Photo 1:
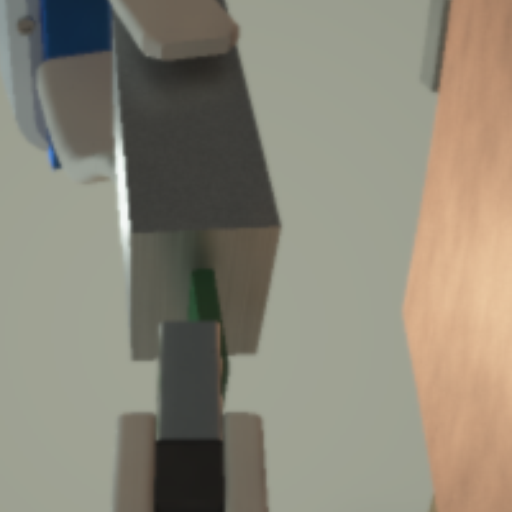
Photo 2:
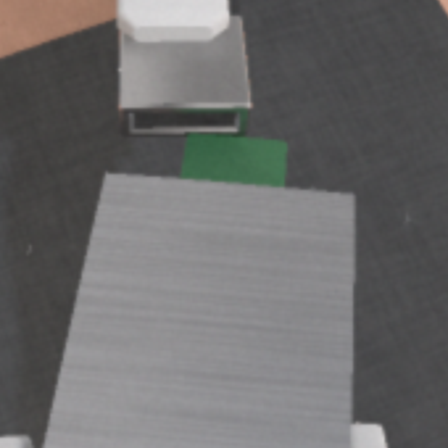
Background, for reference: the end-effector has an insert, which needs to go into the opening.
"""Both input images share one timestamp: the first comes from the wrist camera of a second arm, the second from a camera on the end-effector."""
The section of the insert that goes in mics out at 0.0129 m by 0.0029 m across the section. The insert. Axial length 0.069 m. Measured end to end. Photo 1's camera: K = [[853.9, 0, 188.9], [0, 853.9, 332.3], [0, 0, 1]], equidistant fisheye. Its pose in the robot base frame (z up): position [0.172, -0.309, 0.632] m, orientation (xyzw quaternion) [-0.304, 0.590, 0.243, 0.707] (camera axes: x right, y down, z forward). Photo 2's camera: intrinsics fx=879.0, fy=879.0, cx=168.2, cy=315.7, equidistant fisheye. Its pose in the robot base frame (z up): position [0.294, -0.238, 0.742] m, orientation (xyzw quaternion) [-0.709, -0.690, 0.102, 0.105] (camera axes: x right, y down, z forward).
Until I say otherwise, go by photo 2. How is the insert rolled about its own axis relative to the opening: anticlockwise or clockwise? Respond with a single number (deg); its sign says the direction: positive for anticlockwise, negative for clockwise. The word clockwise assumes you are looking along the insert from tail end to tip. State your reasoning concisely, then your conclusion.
Across its tip, its midline runs from (190, 140) to (283, 148)
Matched to the opening, that would run from (190, 139) to (283, 149)
So it's rolled about 2° anticlockwise
=> 2
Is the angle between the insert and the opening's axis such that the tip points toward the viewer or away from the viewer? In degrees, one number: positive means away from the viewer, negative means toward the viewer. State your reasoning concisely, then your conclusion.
If it were straight, the insert would be seen about 52° from end-on
It's seen about 45° from end-on
Its tail end leans 52 - 45 = 7° toward the viewer, so its tip points away from the viewer
=> 7
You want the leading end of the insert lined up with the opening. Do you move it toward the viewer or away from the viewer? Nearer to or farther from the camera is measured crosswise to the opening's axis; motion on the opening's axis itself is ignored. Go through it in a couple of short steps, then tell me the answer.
Photo 2: tip at (237, 144), opening at (184, 122)
Photo 1: tip at (213, 398), opening at (189, 369)
Let g be the gap along the axis, d the offset away from photo 2's camera, and s the offset to the right in photo 2
s ≈ 6.5 mm
In photo 2 it looks 3.1 mm out along the axis: 0.77 g + 0.64 d - 0.02 s = 3.1
In photo 1 it looks 3.0 mm across the axis (right is positive): 1.0 d - 0.09 s = 3.0
Solving: g = 1.2 mm, d = 3.6 mm
=> Toward
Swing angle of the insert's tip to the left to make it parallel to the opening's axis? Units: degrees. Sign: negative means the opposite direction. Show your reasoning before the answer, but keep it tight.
Tip at (237, 144)
30 mm back along its center line: (215, 337)
If it were straight, that would be at (254, 352)
The difference has a component of 38.8 px to the left
At about 8.95 px/mm, that's 38.8 / 8.95 = 4.3 mm
Its tail end leans asin(4.3 / 30) = 8° that way, so its tip points to the right
=> 8
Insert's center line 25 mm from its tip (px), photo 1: (192, 246)
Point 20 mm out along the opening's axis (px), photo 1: (189, 257)
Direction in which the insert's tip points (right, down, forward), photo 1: [0.11, 0.81, -0.57]
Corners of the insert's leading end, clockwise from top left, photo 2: (190, 133), (284, 140), (283, 155), (190, 147)
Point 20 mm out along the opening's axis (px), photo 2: (191, 255)
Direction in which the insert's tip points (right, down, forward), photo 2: [0.13, -0.83, 0.55]
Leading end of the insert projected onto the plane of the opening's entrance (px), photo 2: (236, 137)
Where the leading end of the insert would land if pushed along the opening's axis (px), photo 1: (214, 406)
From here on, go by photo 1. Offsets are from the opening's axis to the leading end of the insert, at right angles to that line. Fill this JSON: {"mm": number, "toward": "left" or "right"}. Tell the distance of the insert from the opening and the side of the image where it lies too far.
{"mm": 2.9, "toward": "right"}
